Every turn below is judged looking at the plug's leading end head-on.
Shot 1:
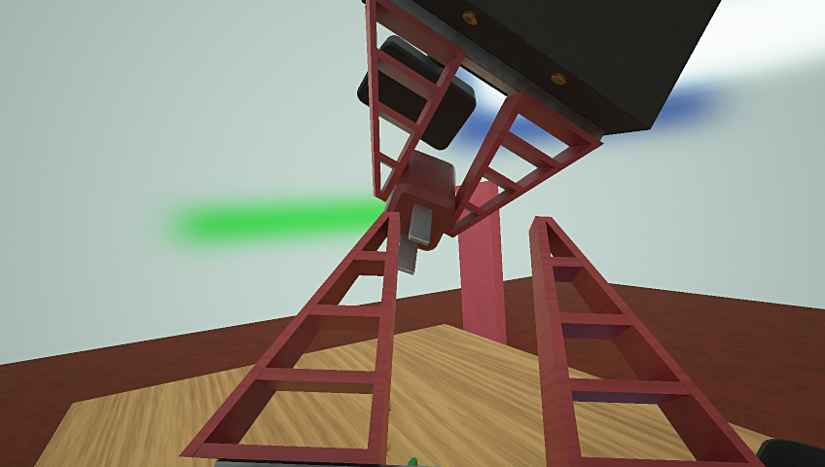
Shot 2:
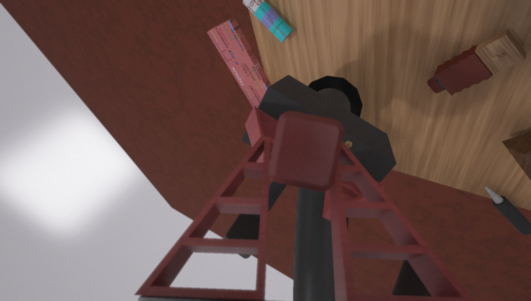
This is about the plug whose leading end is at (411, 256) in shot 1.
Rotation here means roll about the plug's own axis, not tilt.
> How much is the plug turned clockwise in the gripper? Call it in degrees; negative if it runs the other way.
-9

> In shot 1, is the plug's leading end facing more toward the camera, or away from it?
Toward
